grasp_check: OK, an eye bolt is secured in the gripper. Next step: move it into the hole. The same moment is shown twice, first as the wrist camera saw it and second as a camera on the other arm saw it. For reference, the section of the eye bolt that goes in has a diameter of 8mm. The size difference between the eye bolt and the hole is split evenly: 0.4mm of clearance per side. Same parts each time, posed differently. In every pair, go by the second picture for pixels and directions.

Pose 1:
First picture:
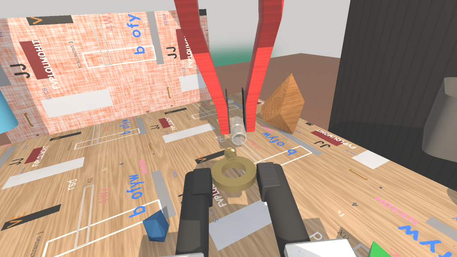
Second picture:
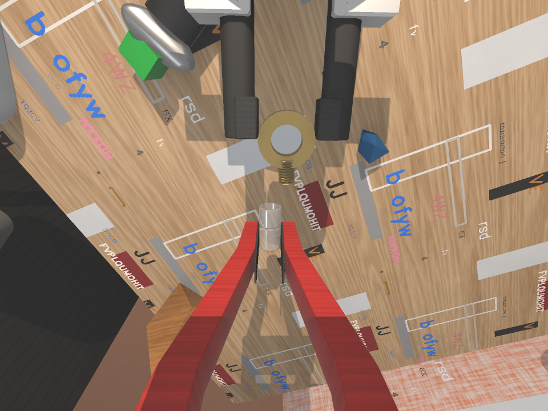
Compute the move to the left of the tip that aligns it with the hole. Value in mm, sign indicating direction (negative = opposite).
+7.8
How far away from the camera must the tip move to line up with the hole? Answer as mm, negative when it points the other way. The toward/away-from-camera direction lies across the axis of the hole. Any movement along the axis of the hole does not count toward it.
-0.5
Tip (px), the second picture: [286, 182]
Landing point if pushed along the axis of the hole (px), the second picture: [285, 206]

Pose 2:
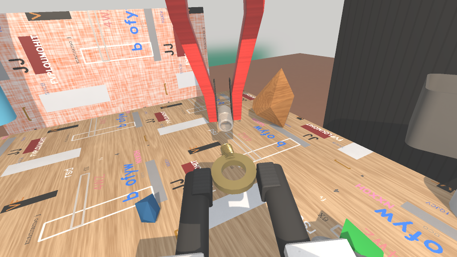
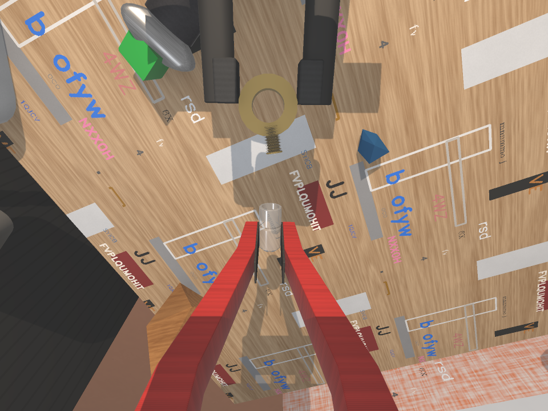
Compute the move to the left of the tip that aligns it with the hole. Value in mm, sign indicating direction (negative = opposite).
+1.5
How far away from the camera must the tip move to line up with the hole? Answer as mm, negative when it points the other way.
+1.7
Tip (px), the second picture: [274, 153]
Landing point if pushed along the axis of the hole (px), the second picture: [273, 207]

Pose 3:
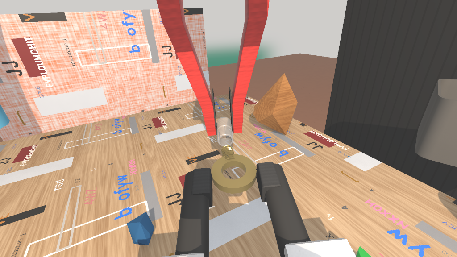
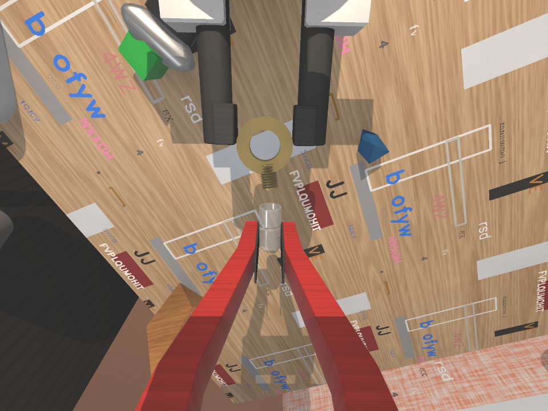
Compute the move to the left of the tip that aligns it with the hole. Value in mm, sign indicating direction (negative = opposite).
-0.1
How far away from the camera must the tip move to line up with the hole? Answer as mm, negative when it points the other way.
0.0
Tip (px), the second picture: [270, 187]
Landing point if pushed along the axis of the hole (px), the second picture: [270, 206]
